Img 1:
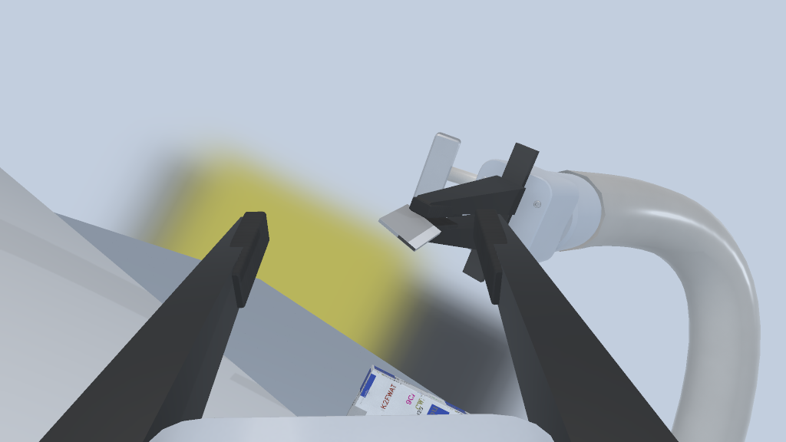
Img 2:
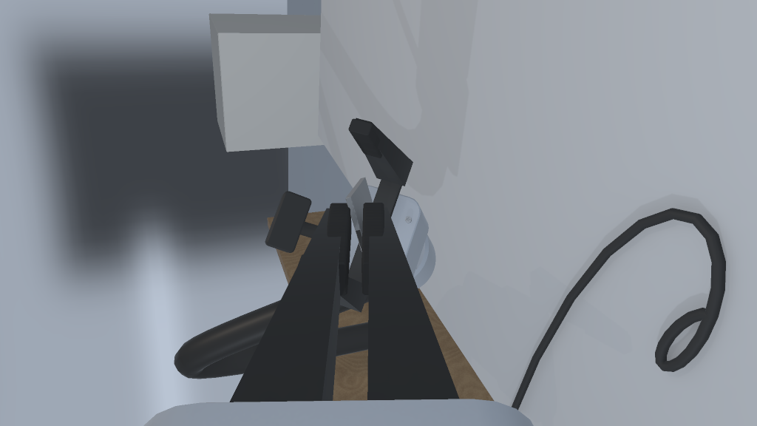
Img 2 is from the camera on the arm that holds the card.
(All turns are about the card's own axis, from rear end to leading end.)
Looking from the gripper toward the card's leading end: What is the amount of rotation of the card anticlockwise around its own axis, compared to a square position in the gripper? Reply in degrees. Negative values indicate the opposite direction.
15

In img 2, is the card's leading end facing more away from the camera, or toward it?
Away

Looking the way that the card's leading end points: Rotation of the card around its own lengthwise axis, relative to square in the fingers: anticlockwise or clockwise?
Anticlockwise

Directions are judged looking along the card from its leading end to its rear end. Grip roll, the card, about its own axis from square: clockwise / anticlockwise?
Clockwise
